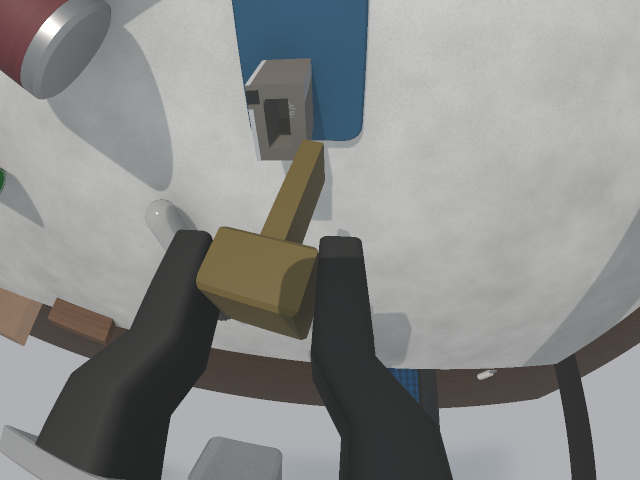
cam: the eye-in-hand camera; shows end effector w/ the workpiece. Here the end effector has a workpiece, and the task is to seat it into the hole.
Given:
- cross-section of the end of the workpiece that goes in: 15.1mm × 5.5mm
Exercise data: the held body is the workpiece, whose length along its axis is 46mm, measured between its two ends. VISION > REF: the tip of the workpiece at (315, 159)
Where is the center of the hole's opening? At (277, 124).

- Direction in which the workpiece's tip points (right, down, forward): [0.27, -0.84, 0.47]
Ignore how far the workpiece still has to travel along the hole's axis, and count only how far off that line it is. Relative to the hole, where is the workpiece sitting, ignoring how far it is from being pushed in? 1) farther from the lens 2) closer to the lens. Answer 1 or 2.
1
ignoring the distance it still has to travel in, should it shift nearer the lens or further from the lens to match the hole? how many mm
nearer the lens, 3.7 mm
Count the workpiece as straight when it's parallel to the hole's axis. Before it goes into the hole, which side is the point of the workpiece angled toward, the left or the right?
It's angled toward the right.
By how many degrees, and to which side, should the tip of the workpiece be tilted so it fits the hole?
9.7° to the left
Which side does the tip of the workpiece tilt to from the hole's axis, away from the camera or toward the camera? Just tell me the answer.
Toward
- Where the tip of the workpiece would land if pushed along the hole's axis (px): (317, 144)
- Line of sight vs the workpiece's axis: 48.5°
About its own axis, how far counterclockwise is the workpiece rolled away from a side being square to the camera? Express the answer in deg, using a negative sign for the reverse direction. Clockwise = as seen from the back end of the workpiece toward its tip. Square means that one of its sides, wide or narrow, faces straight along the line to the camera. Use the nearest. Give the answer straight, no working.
17.8
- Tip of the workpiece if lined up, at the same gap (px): (273, 138)
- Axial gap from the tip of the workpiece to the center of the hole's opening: 0.77 cm
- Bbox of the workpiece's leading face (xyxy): [307, 140, 322, 176]
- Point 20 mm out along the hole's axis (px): (264, 165)
